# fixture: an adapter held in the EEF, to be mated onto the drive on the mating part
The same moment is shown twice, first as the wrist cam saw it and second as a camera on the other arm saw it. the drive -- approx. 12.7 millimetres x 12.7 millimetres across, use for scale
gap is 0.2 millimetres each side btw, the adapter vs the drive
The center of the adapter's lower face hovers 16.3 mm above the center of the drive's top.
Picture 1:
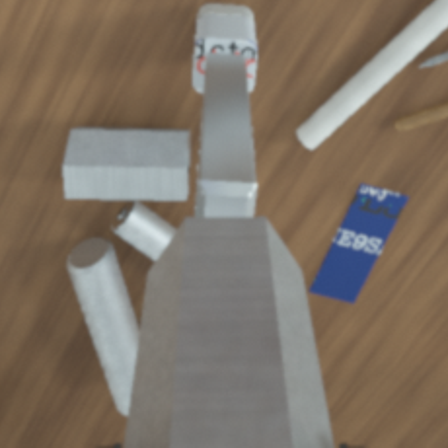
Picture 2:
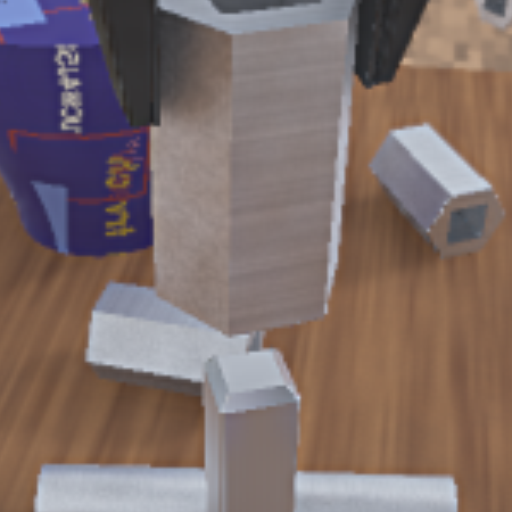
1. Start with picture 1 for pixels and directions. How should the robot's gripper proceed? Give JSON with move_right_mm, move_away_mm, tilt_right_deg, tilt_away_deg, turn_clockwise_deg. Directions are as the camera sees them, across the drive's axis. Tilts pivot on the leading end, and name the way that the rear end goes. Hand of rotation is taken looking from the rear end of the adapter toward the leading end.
{"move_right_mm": 0.0, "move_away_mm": 1.6, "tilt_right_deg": -1, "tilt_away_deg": 0, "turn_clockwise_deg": 4}

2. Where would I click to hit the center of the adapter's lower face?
[225, 270]

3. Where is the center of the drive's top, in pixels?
[225, 213]

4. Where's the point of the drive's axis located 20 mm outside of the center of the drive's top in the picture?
[225, 294]

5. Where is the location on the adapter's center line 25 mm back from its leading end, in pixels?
[228, 416]

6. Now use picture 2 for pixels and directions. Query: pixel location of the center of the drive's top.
[250, 371]

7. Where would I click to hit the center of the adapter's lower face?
[248, 280]

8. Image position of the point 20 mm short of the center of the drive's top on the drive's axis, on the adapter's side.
[252, 265]

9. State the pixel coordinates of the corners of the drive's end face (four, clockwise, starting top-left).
[210, 355], [274, 344], [293, 387], [225, 398]

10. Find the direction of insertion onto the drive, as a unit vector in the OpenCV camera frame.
[0.02, 0.79, 0.62]

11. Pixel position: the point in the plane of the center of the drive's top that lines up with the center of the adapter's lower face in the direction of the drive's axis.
[247, 364]

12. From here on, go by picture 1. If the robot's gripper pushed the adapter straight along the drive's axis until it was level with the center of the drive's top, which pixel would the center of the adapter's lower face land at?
[224, 206]
